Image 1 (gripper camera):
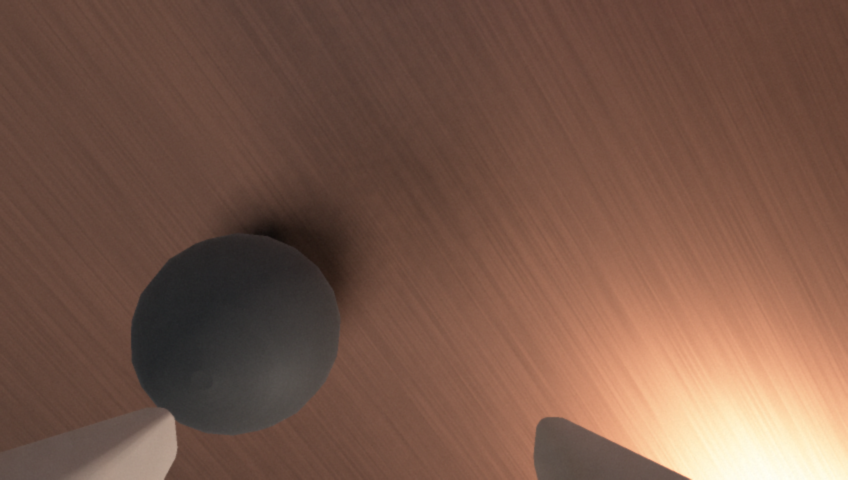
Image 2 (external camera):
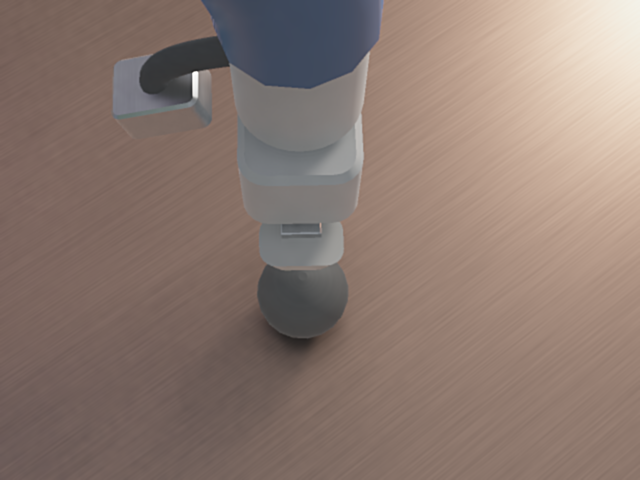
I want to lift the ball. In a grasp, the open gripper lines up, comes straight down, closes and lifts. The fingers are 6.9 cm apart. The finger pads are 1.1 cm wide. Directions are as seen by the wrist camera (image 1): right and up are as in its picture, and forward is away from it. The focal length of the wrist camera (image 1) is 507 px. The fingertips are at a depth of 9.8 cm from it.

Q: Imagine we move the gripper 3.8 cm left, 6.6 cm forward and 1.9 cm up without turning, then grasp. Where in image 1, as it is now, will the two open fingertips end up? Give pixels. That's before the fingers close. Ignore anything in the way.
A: (159, 294) and (374, 300)

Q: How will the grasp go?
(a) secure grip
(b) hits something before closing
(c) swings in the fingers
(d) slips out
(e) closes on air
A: a
